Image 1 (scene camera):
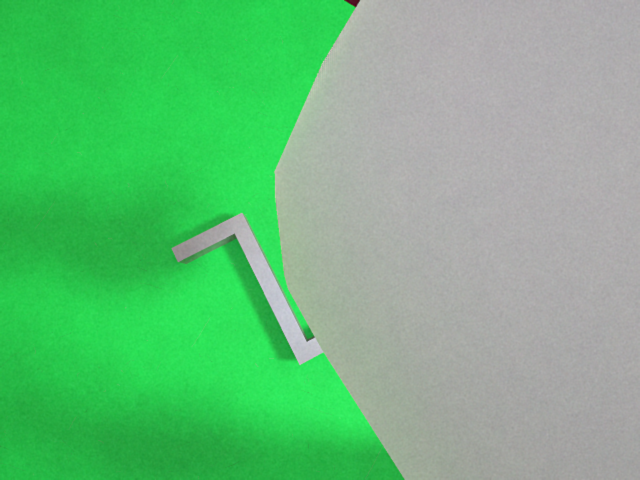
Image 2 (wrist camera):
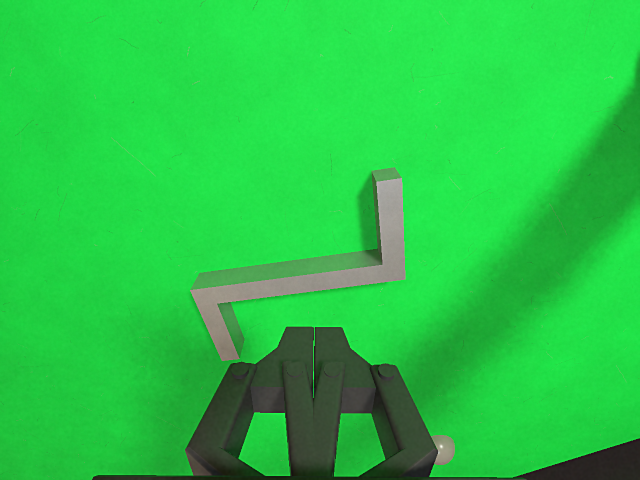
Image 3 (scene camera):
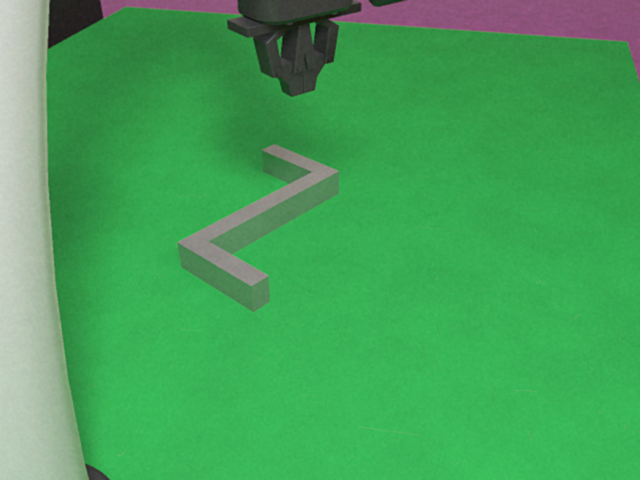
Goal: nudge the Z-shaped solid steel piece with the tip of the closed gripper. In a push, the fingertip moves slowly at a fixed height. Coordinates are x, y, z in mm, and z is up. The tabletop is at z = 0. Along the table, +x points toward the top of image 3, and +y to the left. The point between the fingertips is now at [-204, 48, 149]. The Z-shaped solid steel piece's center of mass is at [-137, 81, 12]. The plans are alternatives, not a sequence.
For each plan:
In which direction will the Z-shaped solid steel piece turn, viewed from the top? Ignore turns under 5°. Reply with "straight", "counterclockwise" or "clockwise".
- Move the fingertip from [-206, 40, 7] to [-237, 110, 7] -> clockwise
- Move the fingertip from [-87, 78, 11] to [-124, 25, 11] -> clockwise
